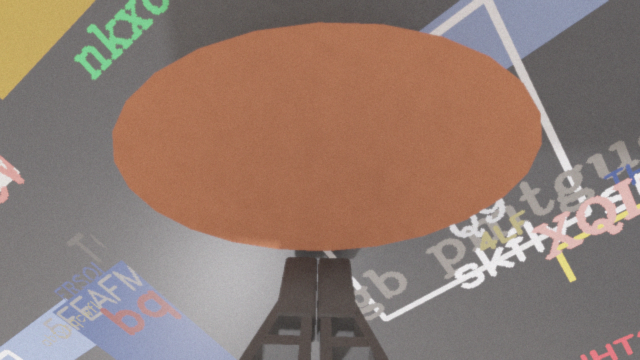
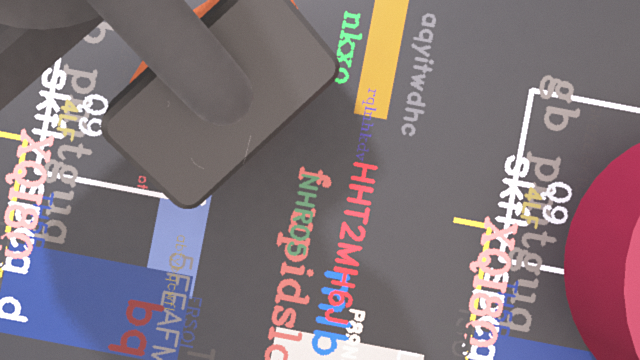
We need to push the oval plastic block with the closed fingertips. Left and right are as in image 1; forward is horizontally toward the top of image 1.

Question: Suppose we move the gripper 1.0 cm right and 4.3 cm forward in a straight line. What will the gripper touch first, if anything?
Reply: The oval plastic block
